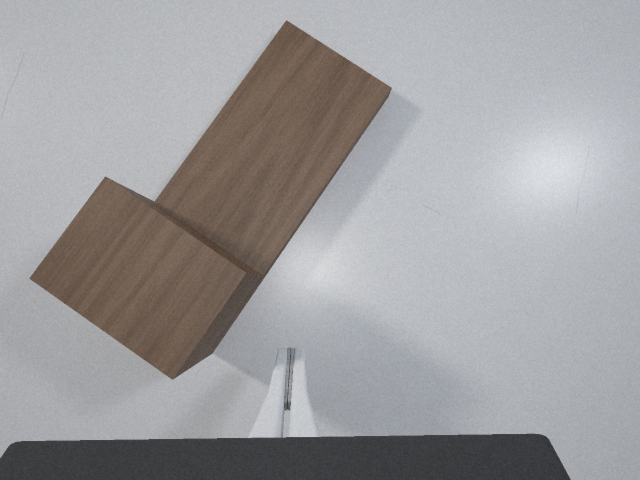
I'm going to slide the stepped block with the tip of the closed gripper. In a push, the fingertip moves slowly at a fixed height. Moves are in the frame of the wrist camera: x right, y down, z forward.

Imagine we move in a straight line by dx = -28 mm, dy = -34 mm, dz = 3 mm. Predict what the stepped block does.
It slides along with almost no turn.

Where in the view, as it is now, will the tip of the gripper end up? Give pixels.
(217, 259)

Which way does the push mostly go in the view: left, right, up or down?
up

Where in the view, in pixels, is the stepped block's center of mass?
(202, 233)
